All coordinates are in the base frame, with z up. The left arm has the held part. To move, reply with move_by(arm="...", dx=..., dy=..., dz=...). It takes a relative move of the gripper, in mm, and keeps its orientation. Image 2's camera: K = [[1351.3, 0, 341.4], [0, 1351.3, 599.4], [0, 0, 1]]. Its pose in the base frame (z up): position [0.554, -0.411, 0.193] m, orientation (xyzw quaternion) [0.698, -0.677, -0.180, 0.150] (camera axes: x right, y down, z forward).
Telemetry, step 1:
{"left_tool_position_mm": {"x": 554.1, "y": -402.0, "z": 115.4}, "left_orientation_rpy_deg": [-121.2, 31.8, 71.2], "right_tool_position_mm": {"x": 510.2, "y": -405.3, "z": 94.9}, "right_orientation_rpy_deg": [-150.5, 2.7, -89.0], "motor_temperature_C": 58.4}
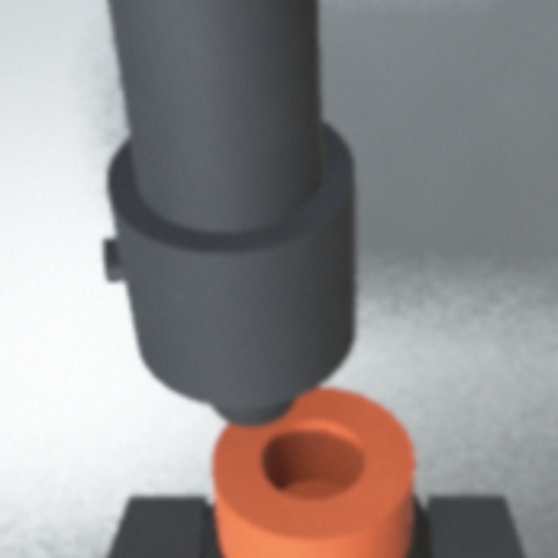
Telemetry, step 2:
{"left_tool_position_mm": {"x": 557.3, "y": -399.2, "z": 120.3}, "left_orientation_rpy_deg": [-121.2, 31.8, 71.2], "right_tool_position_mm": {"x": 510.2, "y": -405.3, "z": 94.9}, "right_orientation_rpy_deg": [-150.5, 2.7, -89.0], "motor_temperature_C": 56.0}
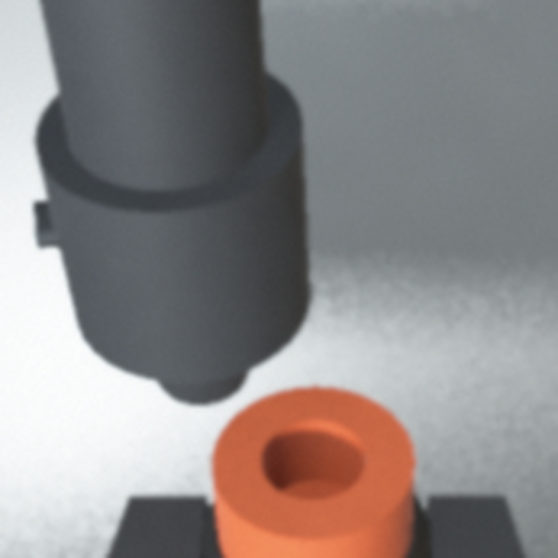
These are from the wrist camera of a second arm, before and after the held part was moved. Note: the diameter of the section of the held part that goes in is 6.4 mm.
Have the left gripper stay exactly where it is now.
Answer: move_by(arm="left", dx=0.0, dy=0.0, dz=0.0)
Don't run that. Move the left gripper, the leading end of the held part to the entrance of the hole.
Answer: move_by(arm="left", dx=-6.0, dy=-7.4, dz=-0.5)
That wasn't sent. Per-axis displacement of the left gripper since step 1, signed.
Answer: {"x": 3.2, "y": 2.8, "z": 4.9}
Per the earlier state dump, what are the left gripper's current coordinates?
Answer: {"x": 557.3, "y": -399.2, "z": 120.3}
